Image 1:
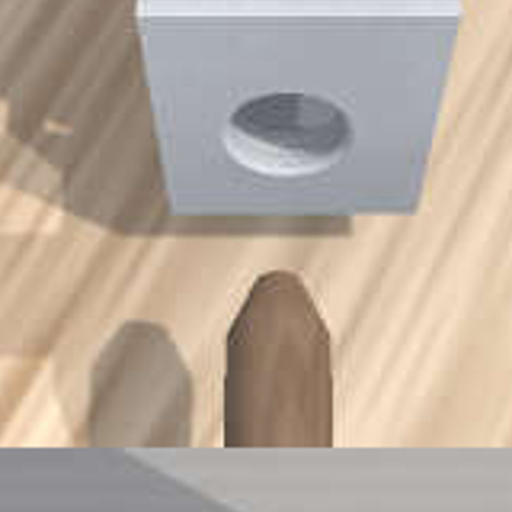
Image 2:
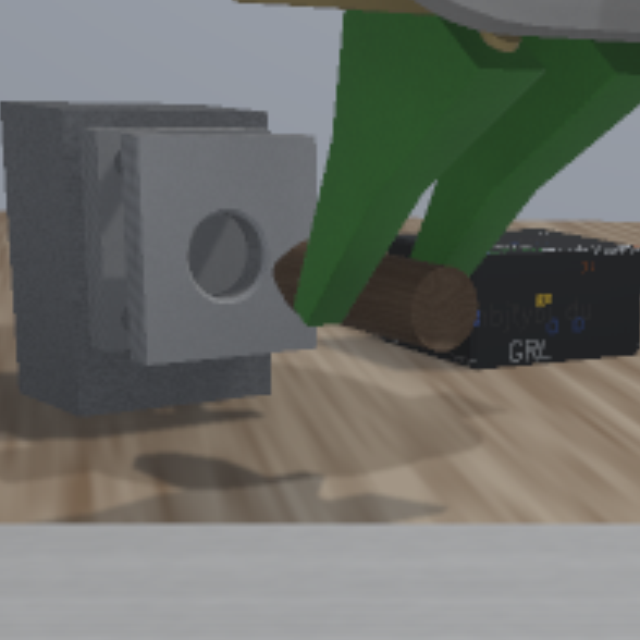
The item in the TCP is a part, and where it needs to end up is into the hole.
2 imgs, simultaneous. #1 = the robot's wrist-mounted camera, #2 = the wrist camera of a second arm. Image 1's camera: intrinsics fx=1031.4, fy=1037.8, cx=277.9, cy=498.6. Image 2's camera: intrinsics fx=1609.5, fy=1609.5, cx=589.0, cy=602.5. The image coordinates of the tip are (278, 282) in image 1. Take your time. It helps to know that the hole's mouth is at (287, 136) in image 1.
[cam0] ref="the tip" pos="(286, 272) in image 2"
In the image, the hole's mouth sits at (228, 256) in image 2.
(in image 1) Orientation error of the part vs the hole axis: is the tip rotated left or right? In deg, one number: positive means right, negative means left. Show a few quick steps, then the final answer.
Tip at (278, 282)
10 mm back along its center line: (278, 360)
If it were straight, that would be at (278, 360)
The difference has a component of 0.0 px left
At about 8.61 px/mm, that's 0.0 / 8.61 = 0.0 mm
Its tail end leans asin(0.0 / 10) = 0° that way
Answer: 0
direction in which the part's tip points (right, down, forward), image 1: [0.00, -0.96, 0.29]
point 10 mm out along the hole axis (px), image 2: (259, 264)
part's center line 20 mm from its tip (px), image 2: (357, 288)
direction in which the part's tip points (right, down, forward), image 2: [-0.68, -0.27, 0.68]
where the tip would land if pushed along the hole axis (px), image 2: (222, 257)
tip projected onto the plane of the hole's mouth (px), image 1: (278, 136)
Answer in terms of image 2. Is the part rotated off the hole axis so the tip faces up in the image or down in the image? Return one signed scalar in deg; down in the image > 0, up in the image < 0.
0
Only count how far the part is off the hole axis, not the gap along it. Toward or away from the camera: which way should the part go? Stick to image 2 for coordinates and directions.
Away from the camera
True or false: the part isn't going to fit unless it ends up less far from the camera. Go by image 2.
False
